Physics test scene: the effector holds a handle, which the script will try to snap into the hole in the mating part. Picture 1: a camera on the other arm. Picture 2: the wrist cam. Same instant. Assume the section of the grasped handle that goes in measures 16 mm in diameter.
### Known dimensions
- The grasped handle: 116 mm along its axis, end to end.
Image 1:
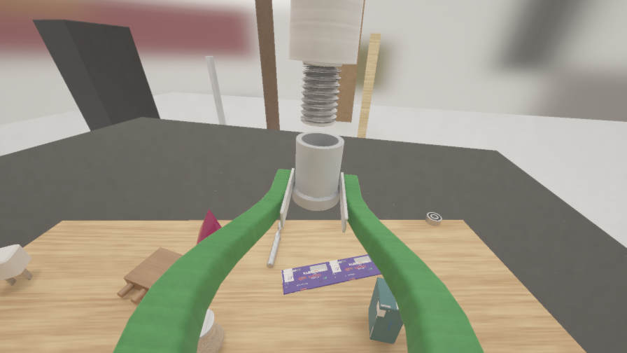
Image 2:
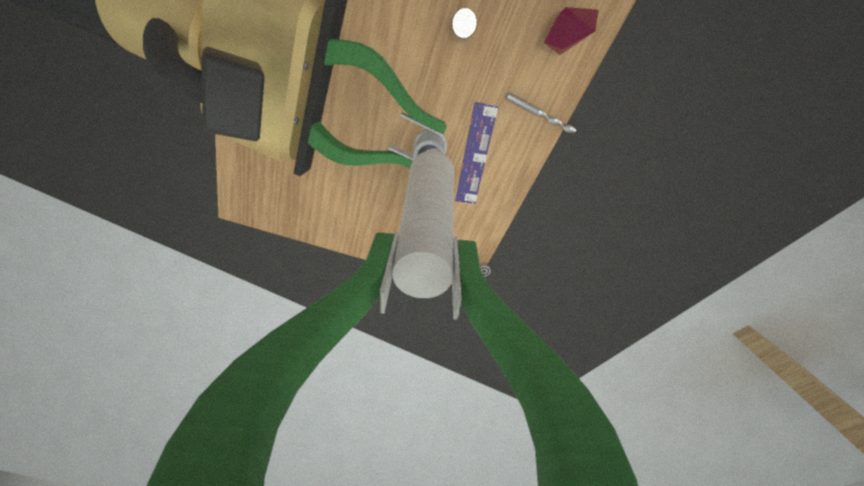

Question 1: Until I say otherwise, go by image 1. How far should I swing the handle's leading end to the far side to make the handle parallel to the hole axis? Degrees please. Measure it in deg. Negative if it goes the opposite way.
0
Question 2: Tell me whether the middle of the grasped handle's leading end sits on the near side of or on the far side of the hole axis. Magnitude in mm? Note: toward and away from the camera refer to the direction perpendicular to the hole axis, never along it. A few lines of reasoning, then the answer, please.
Image 1: leading end at (318, 121), hole at (320, 139)
Image 2: leading end at (433, 160), hole at (429, 157)
Let g be the gap along the axis, d the offset away from image 1's camera, and s the offset to the right in image 1
s ≈ -1.6 mm
In image 1 it looks 7.6 mm out along the axis: 0.94 g + 0.35 d = 7.6
In image 2 it looks 2.9 mm across the axis (right is positive): 0.96 d - 0.27 s = 2.9
Solving: g = 7.1 mm, d = 2.6 mm
Answer: far side, 2.6 mm
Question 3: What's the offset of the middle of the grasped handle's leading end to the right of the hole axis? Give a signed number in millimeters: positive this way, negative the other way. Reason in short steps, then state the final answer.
Leading end at (318, 121), hole at (320, 139)
Gap along the axis ≈ 7.1 mm
Pushed straight in, it lands at (316, 137)
Its miss has a component of 3.4 px left
Scale that way ≈ 2.21 px/mm
Offset = 3.4 / 2.21 = 1.5 mm
Answer: -1.5
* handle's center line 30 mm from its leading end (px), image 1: (324, 40)
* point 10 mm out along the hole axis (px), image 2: (428, 162)
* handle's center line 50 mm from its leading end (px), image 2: (430, 191)
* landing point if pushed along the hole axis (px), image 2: (433, 156)
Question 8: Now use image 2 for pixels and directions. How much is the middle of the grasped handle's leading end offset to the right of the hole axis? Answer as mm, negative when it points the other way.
2.9
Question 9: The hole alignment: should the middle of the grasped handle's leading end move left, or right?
left
